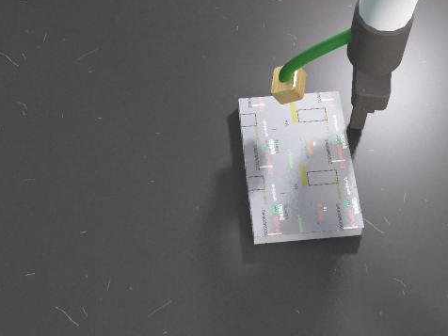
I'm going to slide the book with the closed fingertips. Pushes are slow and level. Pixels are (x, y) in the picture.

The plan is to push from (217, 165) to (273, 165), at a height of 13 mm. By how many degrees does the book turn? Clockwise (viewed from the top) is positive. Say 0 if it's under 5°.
0

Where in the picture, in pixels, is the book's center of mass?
(298, 164)

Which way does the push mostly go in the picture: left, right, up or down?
right
